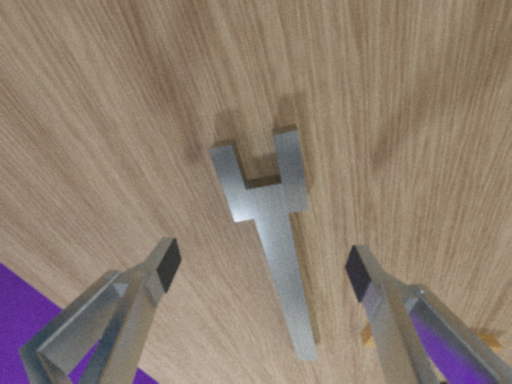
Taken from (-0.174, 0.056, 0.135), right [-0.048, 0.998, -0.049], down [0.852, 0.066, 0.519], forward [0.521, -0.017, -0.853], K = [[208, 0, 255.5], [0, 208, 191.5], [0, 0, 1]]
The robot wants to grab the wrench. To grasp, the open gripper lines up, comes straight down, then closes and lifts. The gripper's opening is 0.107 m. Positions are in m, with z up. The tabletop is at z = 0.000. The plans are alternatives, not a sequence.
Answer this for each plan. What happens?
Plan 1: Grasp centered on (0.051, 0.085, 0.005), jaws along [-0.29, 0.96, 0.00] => It swings in the fingers, since they grip too far from its center of mass.
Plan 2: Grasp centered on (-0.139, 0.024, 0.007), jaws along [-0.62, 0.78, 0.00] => It slips out as the fingers close.
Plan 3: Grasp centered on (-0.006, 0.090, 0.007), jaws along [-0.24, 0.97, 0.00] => It's held firmly, and lifts cleanly.
